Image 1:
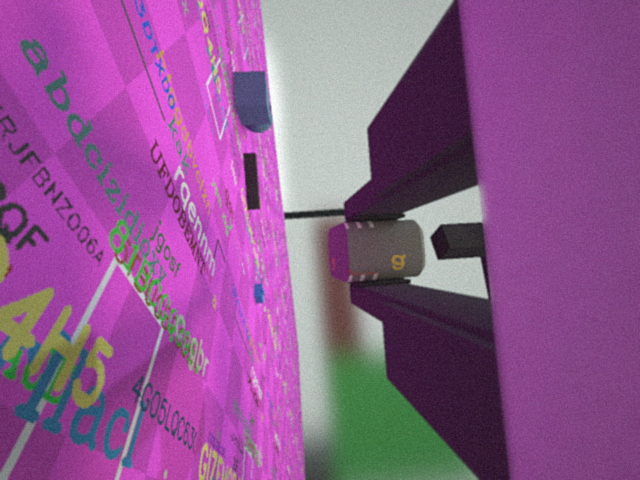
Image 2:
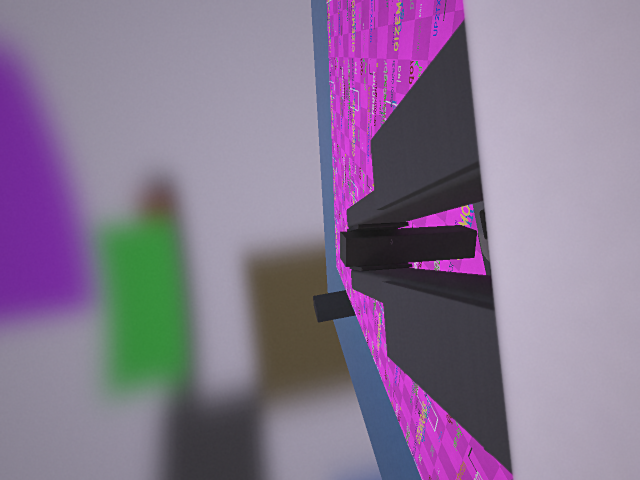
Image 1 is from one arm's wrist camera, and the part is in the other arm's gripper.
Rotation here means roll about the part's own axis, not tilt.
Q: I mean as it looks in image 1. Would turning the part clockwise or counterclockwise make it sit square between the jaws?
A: clockwise

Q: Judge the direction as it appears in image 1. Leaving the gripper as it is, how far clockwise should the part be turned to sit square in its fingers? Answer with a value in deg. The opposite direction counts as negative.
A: 18
